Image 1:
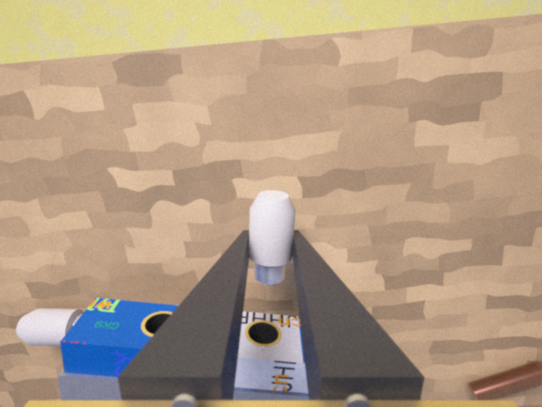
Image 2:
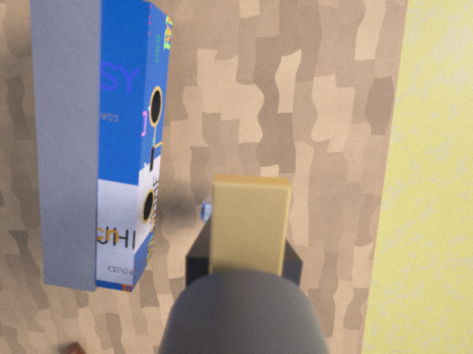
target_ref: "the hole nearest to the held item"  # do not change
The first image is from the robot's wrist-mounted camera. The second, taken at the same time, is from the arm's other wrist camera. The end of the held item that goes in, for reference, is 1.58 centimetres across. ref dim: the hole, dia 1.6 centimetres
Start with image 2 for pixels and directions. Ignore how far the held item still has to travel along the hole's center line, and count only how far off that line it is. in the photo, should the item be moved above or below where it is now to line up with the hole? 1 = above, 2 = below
2
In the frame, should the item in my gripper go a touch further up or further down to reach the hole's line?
down
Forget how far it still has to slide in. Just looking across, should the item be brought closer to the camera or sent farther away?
closer
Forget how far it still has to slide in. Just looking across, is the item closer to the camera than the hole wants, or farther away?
farther away
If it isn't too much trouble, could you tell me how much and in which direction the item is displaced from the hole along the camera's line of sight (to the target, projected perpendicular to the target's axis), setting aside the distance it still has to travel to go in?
5.6 mm away from the camera
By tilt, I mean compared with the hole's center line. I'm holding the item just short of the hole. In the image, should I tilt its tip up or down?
Up
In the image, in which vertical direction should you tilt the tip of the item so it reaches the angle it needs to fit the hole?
Up
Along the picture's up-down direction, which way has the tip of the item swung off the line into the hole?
Downward
